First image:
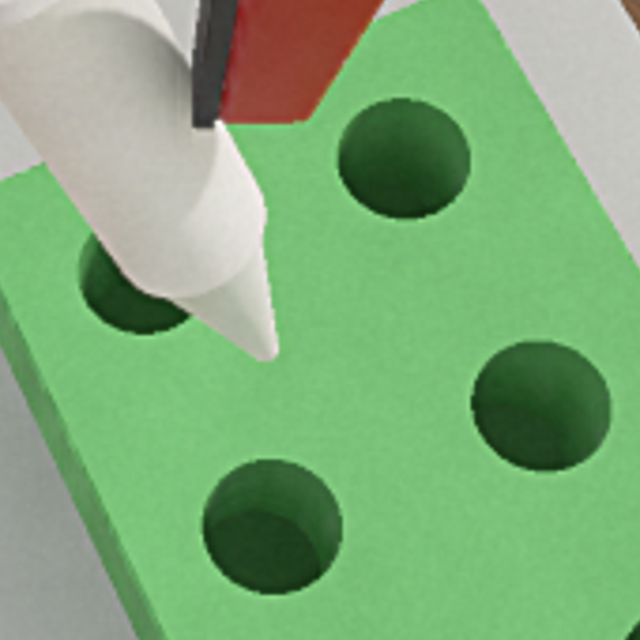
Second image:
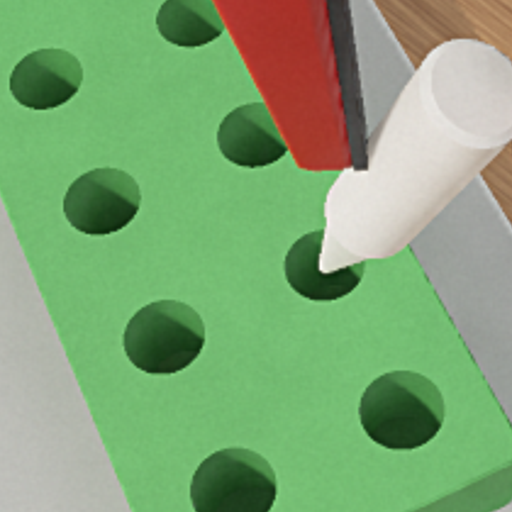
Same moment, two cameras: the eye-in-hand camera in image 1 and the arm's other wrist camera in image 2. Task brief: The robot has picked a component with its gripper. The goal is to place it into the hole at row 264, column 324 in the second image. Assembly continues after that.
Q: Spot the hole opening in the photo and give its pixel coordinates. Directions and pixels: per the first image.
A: (272,526)
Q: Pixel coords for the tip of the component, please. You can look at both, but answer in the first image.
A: (266,351)
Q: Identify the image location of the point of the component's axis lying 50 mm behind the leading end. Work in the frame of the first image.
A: (64,31)
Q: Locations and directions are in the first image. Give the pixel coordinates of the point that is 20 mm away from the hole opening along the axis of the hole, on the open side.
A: (290,473)
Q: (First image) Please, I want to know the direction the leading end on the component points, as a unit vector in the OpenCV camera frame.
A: [0.40, 0.41, 0.82]
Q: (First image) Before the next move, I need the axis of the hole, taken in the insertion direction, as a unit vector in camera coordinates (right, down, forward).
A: [0.05, 0.28, 0.96]
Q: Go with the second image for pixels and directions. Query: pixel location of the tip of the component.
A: (325,266)
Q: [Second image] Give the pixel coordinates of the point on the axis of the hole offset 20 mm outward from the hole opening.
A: (314,205)
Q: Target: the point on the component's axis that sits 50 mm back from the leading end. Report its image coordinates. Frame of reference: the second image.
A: (443,129)
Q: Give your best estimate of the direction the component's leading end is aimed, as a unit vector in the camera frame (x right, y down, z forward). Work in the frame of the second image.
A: [-0.29, 0.22, 0.93]
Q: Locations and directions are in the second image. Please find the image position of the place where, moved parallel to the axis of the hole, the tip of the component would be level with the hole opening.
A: (335,323)
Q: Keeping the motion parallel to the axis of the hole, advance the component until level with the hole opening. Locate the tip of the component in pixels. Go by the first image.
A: (250,417)
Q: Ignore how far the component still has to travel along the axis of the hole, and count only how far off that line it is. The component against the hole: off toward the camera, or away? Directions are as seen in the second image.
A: toward the camera
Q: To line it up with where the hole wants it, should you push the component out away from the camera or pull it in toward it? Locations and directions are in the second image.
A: Push out
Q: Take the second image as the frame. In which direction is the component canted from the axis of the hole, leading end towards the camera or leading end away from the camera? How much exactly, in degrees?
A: Away, 13°
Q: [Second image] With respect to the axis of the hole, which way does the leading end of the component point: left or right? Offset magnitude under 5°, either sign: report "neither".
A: Left
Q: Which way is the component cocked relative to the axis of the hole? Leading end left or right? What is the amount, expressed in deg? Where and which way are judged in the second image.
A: Left, 19°
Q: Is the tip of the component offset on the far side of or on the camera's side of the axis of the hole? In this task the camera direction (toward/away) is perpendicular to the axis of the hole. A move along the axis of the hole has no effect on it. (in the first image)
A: Far side
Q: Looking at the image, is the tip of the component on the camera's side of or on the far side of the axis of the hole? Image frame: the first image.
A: Far side
